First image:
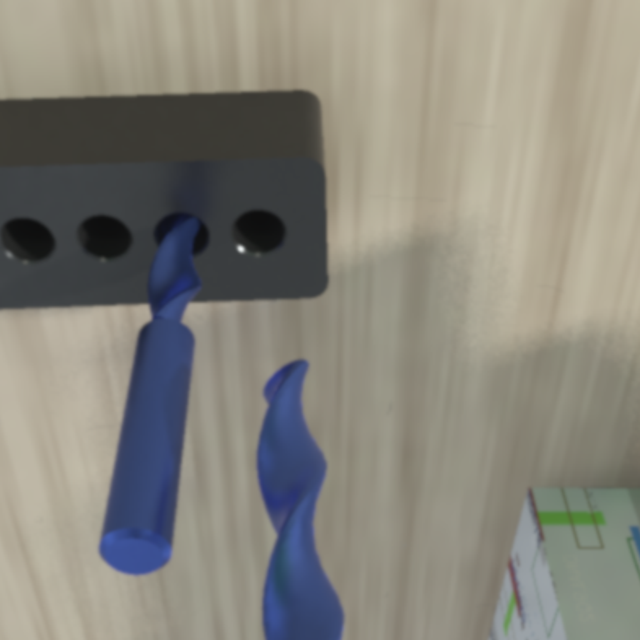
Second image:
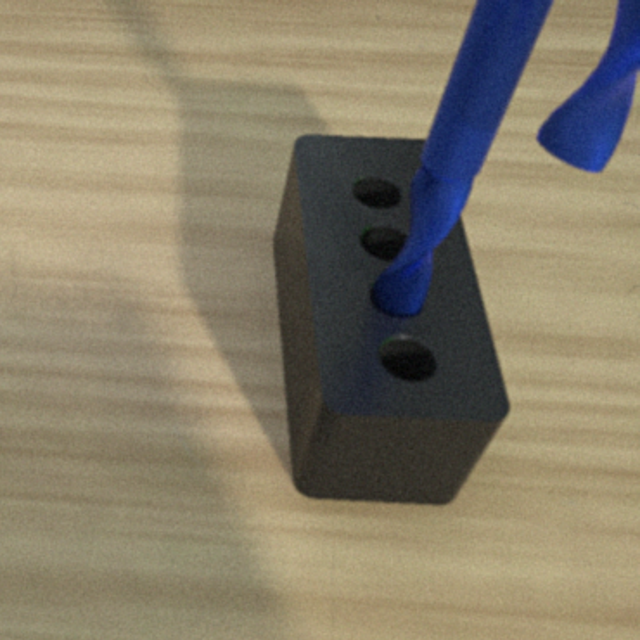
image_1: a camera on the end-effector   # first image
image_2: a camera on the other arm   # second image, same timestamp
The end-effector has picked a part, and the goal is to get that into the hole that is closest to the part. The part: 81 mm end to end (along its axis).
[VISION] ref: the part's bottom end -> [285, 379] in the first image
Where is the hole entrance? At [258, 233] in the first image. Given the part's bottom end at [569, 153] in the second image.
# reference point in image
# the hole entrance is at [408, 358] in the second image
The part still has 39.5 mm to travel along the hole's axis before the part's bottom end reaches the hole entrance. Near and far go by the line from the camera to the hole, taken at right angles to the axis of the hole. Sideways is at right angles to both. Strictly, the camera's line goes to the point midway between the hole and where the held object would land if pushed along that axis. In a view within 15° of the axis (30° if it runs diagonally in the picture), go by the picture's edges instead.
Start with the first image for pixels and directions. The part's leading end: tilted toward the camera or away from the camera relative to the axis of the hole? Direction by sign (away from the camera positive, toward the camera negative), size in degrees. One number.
0
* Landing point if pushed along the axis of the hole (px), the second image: [449, 384]
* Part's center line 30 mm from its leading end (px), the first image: [301, 586]
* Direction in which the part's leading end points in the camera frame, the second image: [-0.01, 0.55, 0.84]
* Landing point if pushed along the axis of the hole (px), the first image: [285, 204]
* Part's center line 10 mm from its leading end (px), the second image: [614, 71]
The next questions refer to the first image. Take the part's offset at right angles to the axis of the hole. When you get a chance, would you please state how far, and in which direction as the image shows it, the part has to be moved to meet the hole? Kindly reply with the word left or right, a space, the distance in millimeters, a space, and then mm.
left 4.0 mm
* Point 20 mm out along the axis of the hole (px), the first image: [255, 313]
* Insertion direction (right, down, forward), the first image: [-0.04, -0.65, 0.76]
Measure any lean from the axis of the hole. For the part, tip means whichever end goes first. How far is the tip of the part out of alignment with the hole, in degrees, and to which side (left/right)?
3 degrees, left
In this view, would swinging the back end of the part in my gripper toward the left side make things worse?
No
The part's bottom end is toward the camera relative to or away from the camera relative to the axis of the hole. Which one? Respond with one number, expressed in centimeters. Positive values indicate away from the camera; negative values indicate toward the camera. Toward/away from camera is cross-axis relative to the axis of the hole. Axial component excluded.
-0.53
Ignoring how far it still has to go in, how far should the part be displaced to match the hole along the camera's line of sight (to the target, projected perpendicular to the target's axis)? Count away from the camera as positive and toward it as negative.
+5.3 mm
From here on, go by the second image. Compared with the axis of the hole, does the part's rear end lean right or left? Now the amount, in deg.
Right, 1°
